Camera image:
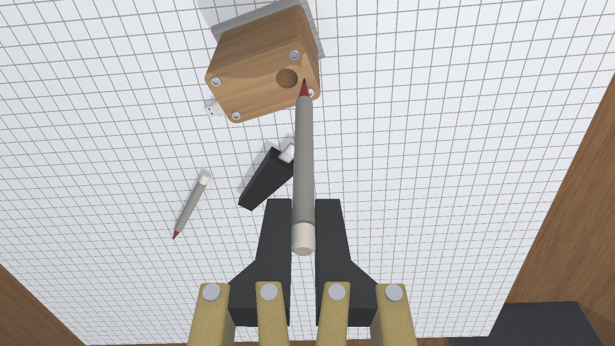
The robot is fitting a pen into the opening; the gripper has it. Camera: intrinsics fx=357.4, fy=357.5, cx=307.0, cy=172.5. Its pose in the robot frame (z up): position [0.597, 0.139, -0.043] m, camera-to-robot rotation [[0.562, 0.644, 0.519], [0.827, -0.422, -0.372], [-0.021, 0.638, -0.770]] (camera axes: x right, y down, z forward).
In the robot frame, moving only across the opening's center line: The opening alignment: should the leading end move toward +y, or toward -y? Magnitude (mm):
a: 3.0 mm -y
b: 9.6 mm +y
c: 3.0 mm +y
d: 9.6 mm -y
d

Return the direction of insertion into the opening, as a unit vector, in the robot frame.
[-0.08, 0.02, -1.00]

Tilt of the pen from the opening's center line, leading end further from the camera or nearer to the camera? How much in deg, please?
5.1° nearer

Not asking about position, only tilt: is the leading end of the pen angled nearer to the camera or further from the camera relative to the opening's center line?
nearer

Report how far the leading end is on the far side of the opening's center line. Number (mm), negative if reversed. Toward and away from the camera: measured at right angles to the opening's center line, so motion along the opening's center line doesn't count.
-4.6

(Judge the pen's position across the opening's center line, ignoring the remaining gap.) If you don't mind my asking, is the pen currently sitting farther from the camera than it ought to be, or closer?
closer

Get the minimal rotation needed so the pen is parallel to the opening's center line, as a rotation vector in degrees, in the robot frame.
[-3, -4, 0]

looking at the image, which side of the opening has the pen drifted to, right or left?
right

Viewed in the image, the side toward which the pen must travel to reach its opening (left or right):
Left
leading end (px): (304, 79)
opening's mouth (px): (286, 78)
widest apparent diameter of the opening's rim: 22 px
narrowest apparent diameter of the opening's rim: 20 px
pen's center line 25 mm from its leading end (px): (304, 112)
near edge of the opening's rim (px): (287, 68)
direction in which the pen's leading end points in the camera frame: [0.00, -0.76, 0.65]
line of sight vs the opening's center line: 29.6°
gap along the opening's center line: 7.6 mm
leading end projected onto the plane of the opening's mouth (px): (304, 71)
